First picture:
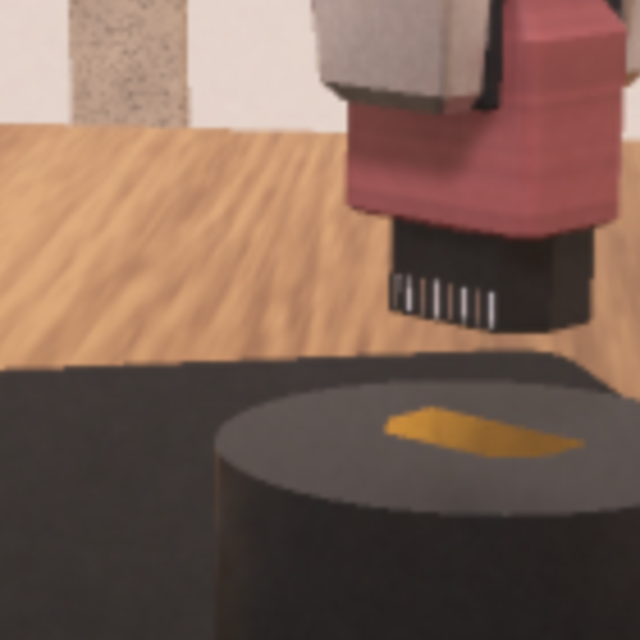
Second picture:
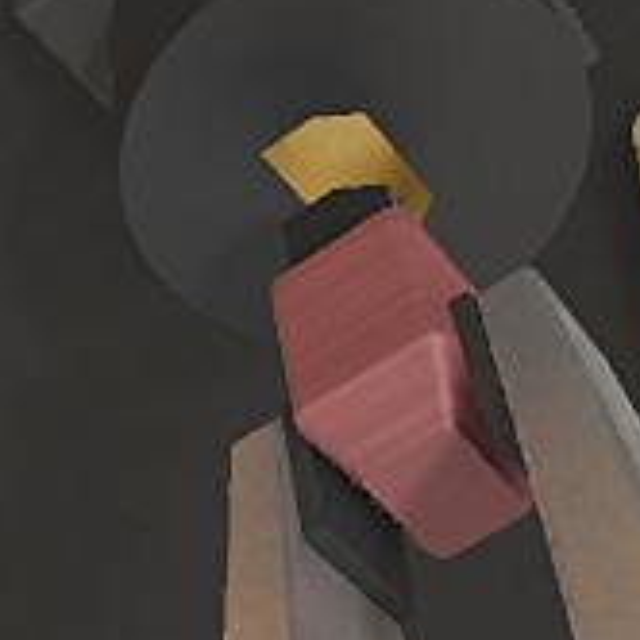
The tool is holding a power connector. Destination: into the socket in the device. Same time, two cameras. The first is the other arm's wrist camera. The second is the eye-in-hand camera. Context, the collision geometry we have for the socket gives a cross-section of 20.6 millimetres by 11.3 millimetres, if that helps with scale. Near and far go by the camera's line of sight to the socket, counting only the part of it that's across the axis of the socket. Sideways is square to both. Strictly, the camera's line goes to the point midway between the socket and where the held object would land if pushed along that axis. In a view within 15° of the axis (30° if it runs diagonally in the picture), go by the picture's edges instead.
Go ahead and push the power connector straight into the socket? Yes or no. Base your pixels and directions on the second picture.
Yes. It's lined up and straight, so guide it straight in.
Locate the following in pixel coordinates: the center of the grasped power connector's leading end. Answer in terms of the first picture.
(477, 315)
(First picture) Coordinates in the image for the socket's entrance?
(474, 434)
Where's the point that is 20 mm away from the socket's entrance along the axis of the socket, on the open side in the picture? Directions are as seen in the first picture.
(480, 236)
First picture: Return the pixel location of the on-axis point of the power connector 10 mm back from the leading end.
(480, 214)
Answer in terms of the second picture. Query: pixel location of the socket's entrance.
(357, 184)
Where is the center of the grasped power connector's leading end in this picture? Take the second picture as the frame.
(377, 253)
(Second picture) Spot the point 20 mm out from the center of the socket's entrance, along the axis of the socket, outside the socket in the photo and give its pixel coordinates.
(391, 301)
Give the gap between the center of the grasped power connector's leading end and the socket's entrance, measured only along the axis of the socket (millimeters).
12.2
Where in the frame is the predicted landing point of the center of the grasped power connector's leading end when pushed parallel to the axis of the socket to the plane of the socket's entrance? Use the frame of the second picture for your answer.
(357, 184)
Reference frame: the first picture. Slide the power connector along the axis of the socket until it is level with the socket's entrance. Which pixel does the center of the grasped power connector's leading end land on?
(474, 434)
